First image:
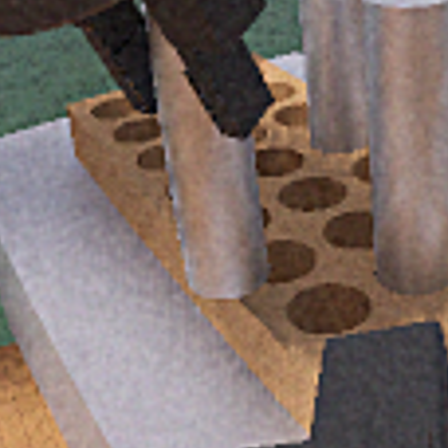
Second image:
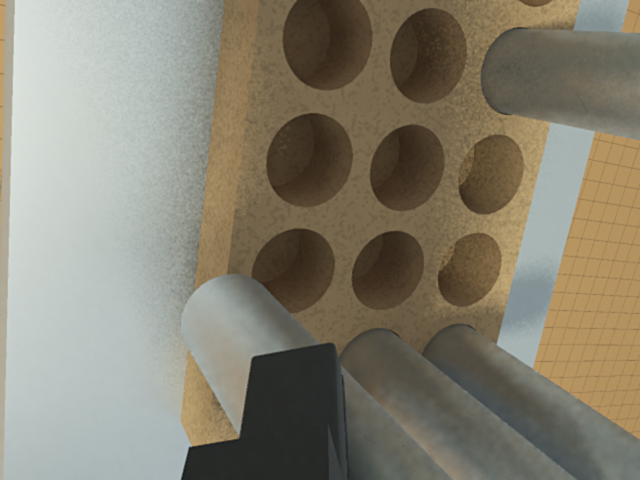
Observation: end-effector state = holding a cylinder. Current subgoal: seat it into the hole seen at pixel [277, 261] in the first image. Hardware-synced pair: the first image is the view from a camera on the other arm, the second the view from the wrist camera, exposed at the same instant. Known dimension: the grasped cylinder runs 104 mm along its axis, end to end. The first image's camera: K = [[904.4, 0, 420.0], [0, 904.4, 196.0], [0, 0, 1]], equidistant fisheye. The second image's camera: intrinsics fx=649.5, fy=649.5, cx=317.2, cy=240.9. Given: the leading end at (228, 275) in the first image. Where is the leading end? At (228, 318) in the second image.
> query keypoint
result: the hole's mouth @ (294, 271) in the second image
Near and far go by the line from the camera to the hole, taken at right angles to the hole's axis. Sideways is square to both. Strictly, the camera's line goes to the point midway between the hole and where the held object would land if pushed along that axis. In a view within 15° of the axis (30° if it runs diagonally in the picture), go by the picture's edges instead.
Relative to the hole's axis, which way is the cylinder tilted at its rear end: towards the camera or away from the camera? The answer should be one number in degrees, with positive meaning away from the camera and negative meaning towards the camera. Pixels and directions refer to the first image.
0
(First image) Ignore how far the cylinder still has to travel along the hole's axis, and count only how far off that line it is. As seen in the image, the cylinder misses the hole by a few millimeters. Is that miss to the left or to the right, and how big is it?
To the left, 14.3 mm
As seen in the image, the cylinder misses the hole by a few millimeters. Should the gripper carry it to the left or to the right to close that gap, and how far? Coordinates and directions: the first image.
To the right, 14.3 mm
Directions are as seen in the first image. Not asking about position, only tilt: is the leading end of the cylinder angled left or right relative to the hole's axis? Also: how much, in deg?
0°
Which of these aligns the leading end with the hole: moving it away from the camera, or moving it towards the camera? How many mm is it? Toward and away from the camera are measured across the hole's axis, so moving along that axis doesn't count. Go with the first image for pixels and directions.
15.6 mm away
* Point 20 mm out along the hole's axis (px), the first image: (270, 201)
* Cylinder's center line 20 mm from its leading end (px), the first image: (218, 211)
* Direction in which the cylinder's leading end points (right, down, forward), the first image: [0.02, 0.87, 0.49]
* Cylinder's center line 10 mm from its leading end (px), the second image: (241, 336)
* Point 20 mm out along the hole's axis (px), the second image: (329, 301)
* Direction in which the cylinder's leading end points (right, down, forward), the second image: [-0.43, -0.30, 0.85]
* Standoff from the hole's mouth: 7.6 mm
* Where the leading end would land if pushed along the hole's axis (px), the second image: (218, 306)
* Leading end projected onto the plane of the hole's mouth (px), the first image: (232, 298)
